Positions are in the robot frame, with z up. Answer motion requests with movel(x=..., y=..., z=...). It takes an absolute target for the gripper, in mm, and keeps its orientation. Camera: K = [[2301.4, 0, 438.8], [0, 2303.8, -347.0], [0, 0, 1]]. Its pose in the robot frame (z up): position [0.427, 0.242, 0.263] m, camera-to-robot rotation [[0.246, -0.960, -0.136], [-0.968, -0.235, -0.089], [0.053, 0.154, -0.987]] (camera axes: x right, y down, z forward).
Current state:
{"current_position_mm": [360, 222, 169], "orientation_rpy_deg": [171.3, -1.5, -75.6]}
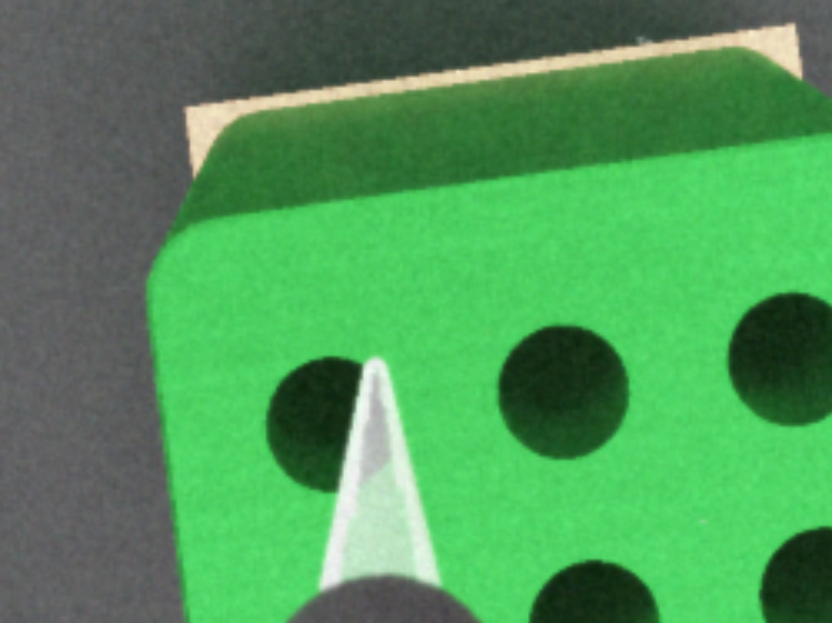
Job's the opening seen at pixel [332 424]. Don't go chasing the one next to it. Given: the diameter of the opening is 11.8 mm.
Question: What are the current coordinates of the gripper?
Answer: [360, 222, 169]

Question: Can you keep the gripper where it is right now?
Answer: movel(x=360, y=222, z=169)

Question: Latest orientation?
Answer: [171.3, -1.5, -75.6]

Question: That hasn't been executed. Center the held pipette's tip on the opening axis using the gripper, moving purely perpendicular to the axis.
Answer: movel(x=347, y=223, z=172)
